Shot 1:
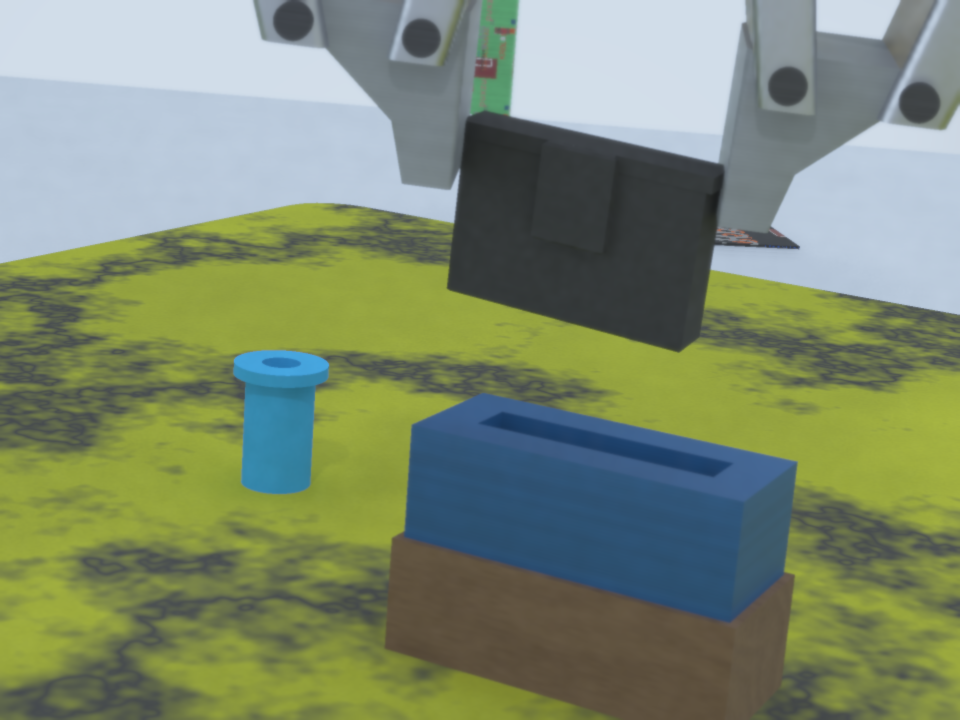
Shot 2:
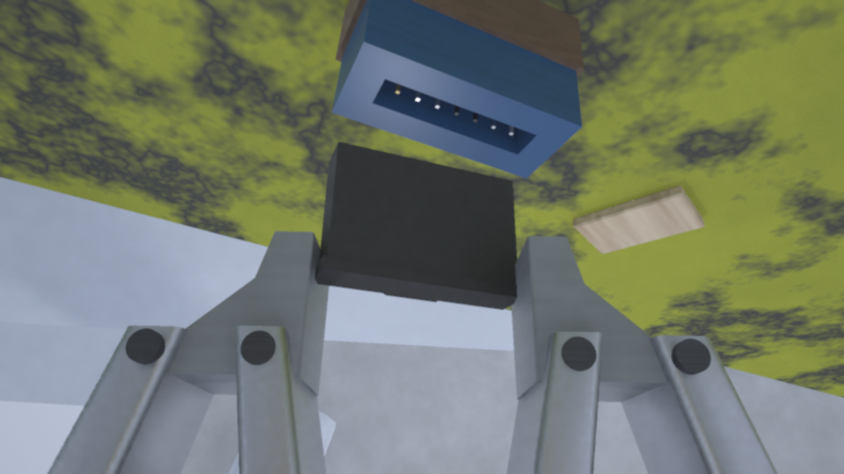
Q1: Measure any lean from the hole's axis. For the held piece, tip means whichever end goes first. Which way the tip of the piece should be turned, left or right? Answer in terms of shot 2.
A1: It should be turned to the right.
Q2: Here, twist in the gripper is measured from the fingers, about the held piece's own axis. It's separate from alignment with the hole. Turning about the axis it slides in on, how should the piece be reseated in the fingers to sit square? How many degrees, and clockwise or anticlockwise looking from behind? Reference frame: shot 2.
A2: 21 degrees anticlockwise
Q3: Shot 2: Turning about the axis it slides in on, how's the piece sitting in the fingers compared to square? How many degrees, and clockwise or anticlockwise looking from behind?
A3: 21 degrees clockwise
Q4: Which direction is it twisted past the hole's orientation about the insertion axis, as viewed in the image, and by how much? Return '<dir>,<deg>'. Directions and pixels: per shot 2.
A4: counterclockwise,2
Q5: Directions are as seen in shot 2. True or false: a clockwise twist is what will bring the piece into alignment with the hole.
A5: True
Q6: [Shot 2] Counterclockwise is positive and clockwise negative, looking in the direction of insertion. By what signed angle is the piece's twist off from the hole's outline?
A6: +2°
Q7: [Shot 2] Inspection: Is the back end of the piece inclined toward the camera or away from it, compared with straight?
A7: The back end is inclined 6° away from the camera.
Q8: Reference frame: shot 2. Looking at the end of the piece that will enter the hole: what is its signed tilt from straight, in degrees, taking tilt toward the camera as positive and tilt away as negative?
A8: 6°
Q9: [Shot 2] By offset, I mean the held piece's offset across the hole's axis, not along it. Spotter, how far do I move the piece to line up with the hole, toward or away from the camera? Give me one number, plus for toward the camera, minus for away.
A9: -3.5 mm
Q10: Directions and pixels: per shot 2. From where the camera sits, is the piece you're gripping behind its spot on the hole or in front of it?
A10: In front
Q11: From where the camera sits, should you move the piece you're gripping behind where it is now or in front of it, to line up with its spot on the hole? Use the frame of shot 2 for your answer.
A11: Behind
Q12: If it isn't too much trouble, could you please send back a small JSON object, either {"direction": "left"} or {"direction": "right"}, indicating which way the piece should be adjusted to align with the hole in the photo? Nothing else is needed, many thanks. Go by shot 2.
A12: {"direction": "right"}
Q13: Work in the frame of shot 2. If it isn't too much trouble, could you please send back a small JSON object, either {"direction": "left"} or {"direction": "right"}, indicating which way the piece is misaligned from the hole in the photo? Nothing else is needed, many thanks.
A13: {"direction": "left"}
